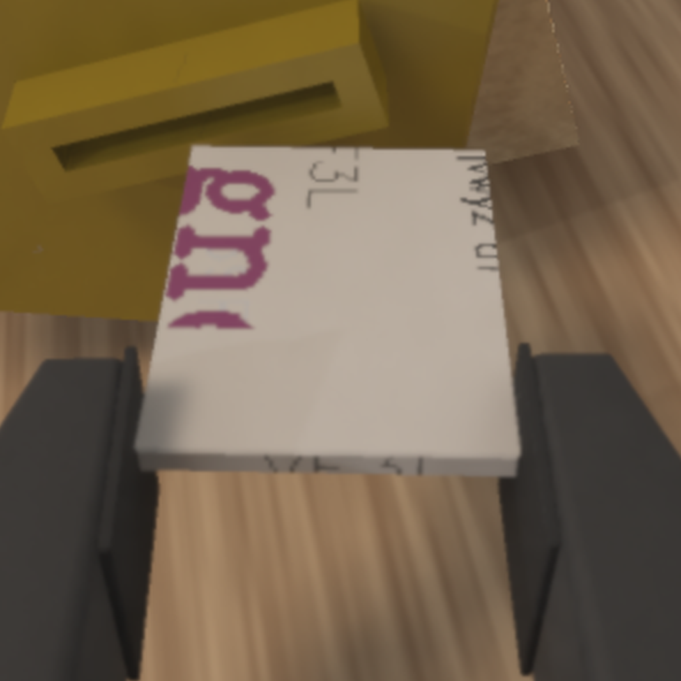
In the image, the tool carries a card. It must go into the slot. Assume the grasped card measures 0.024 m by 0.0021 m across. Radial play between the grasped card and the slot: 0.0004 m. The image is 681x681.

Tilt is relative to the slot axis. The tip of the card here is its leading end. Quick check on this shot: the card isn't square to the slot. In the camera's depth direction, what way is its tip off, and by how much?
Away from the camera, 4°
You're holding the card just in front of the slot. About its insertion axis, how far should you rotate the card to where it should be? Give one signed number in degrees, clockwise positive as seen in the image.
-17°
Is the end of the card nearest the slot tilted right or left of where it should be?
right
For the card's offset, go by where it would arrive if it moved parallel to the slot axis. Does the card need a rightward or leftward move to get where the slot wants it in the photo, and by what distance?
Leftward, 12.0 mm
